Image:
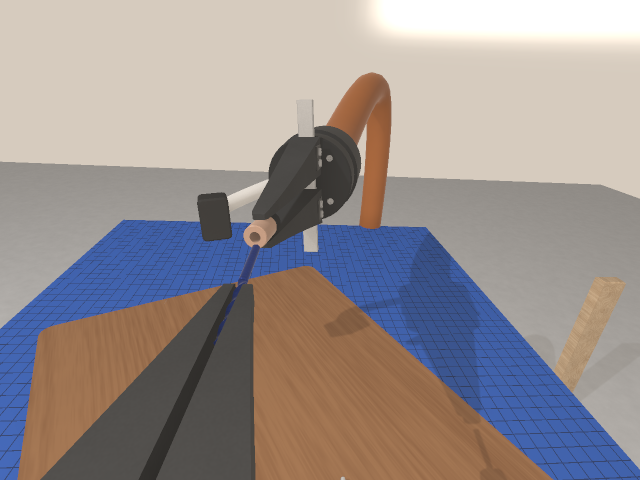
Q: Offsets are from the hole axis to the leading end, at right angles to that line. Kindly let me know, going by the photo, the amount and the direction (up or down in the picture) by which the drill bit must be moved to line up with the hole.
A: Up, 2.6 mm
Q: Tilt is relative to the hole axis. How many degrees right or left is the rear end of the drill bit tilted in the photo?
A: 8° right.
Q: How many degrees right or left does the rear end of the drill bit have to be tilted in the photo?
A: 8° left.
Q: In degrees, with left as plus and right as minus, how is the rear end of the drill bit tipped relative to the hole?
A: -8°
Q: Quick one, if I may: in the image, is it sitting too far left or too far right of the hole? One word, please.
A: right
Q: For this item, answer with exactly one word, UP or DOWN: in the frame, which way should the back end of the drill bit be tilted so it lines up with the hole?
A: UP
